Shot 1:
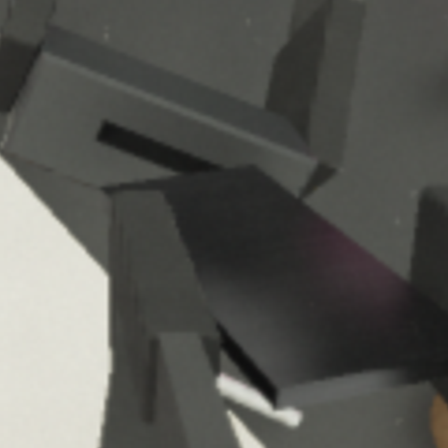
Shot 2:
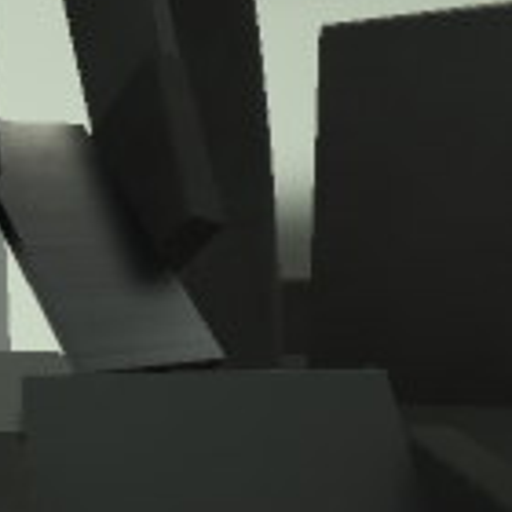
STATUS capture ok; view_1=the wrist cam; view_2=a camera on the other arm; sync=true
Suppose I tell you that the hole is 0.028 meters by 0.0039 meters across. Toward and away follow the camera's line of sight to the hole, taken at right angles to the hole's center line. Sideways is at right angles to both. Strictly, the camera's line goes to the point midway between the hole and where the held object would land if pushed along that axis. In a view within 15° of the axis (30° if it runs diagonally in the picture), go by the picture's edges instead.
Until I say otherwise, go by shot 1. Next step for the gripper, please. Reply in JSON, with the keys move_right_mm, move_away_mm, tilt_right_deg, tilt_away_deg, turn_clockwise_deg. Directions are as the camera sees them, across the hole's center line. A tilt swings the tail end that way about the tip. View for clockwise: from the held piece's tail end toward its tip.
{"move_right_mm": 0.9, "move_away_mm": -1.7, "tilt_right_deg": -17, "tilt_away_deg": -11, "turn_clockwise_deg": 23}

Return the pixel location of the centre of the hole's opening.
(175, 160)

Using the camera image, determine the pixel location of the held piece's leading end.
(176, 183)

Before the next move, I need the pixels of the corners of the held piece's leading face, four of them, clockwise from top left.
(98, 186), (253, 163), (251, 181), (98, 203)

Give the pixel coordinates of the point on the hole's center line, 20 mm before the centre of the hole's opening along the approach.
(189, 203)

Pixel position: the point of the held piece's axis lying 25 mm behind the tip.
(254, 255)

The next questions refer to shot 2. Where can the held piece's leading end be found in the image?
(155, 371)

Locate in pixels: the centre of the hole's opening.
(166, 399)

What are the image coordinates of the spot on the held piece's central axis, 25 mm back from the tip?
(87, 250)

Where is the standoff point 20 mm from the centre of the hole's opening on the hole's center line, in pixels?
(149, 292)

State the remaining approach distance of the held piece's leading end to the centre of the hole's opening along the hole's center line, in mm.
6.2 mm

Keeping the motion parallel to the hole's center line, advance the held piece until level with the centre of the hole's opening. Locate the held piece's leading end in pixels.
(161, 406)

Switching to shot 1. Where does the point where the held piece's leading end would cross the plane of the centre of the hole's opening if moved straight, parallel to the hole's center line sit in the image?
(172, 171)
